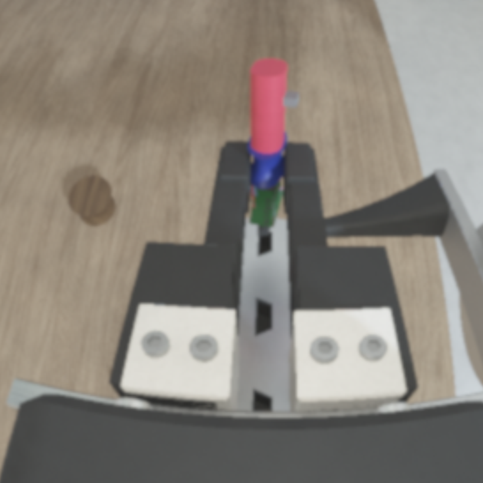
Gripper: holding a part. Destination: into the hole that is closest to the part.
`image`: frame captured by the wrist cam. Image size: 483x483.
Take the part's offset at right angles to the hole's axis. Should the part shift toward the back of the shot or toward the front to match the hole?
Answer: Toward the back
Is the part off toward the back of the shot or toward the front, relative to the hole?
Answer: Toward the front
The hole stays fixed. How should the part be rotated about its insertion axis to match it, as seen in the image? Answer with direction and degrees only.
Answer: counterclockwise 11.4 degrees
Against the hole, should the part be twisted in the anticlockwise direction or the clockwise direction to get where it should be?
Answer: anticlockwise
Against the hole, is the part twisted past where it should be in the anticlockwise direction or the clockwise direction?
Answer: clockwise
